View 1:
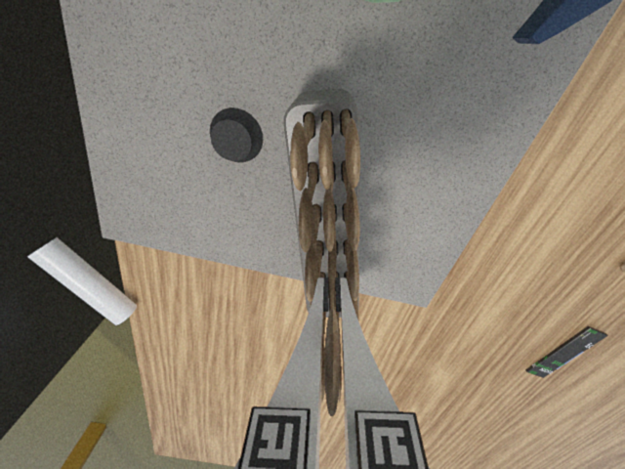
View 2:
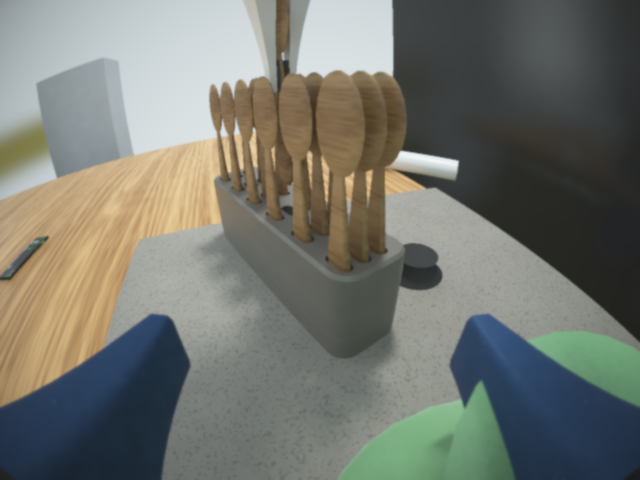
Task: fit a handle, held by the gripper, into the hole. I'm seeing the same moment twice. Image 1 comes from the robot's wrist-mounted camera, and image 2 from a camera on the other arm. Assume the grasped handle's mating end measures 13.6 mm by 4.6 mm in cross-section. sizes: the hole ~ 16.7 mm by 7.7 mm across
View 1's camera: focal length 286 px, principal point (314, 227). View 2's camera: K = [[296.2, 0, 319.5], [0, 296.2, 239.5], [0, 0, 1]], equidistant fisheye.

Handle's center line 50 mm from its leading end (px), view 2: (281, 101)
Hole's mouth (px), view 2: (290, 210)
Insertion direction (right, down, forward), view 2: [0.03, 0.85, 0.52]
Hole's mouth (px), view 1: (331, 213)
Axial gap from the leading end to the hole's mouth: 17.9 mm
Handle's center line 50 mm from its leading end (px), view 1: (331, 276)
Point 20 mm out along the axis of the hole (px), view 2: (288, 180)
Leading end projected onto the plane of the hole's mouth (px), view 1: (331, 214)
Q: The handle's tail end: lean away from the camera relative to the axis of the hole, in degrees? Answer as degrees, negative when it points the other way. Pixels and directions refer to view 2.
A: 0
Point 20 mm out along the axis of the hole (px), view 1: (331, 227)
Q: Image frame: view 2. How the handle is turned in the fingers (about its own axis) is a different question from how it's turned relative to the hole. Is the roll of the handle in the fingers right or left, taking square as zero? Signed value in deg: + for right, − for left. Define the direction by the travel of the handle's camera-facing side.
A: -2
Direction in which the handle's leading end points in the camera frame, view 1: [0.05, -0.52, 0.85]
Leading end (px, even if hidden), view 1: (331, 227)
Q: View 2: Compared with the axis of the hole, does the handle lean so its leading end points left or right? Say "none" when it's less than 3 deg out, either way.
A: none
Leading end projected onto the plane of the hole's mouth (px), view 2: (289, 209)
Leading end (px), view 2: (287, 183)
